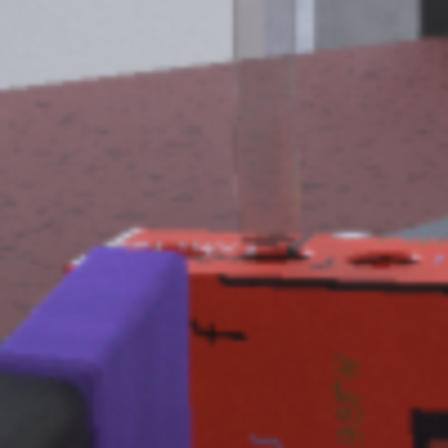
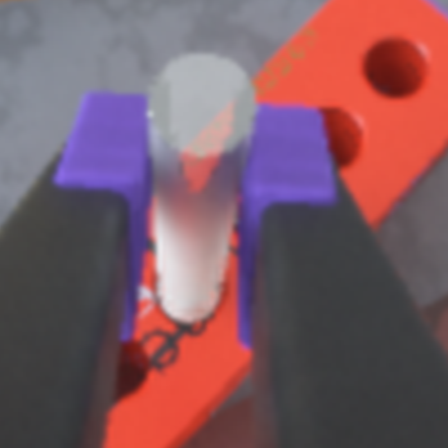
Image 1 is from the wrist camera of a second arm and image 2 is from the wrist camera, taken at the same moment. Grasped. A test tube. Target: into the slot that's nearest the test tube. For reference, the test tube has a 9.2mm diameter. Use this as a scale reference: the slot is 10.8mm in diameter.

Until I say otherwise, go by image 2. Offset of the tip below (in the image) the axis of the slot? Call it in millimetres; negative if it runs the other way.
1.3
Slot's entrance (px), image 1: (276, 255)
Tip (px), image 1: (268, 240)
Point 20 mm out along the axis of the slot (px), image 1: (273, 122)
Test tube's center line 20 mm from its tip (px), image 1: (265, 106)
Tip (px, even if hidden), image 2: (189, 293)
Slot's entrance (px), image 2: (188, 287)
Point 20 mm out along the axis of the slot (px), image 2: (190, 261)
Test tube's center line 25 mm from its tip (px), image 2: (191, 260)
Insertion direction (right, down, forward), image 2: [-0.07, 0.39, 0.92]
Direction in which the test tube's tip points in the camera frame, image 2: [-0.07, 0.39, 0.92]
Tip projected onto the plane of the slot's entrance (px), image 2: (189, 295)
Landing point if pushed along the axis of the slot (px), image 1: (268, 256)
